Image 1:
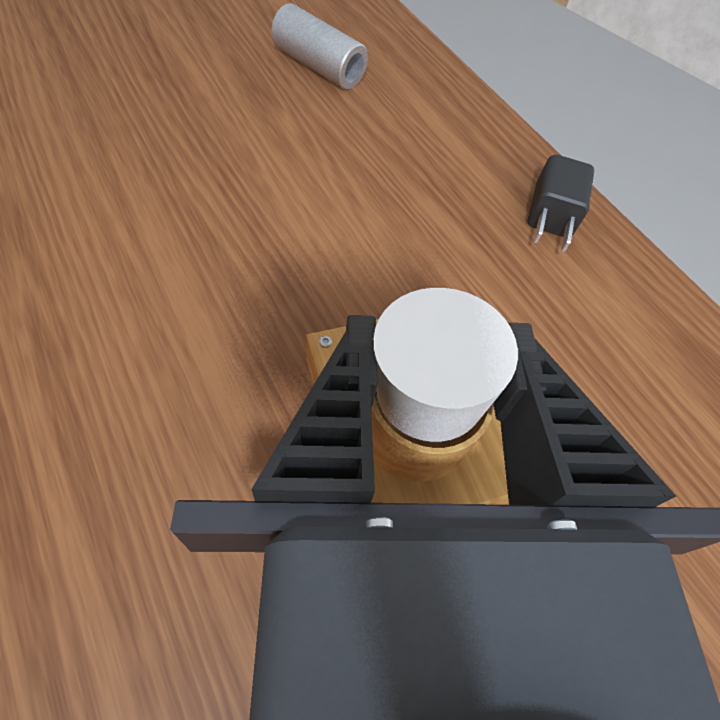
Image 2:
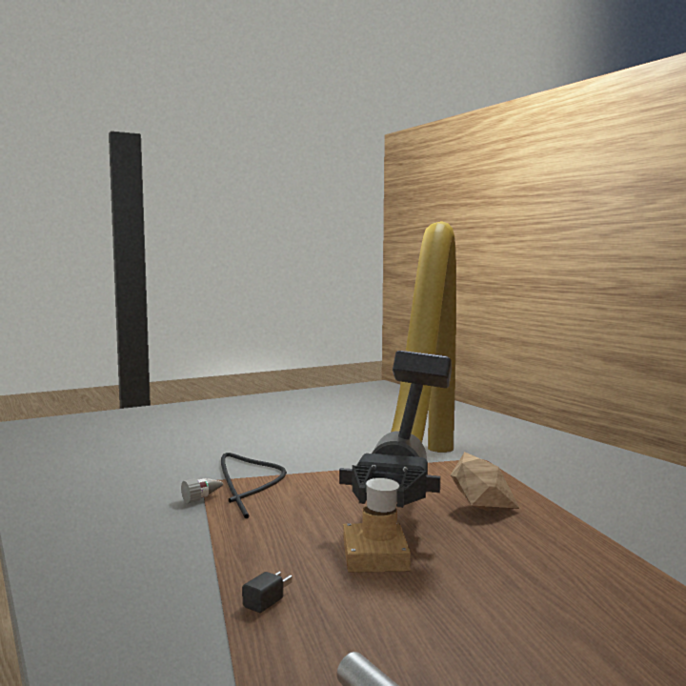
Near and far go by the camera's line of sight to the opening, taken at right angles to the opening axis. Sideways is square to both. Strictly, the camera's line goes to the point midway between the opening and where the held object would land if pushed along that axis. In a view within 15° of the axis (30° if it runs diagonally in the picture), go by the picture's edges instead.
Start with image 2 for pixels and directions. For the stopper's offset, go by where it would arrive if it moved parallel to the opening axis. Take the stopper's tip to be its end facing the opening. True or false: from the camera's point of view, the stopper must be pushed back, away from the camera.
False
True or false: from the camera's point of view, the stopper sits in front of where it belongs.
False
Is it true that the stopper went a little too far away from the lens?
Yes
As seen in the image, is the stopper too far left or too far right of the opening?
Too far right
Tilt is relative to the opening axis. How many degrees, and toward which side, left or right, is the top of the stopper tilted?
3 degrees, right
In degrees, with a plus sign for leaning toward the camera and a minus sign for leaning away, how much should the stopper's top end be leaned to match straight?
-2°
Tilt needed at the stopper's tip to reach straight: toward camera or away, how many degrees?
Toward, 2°
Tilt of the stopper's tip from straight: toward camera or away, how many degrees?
Away, 2°
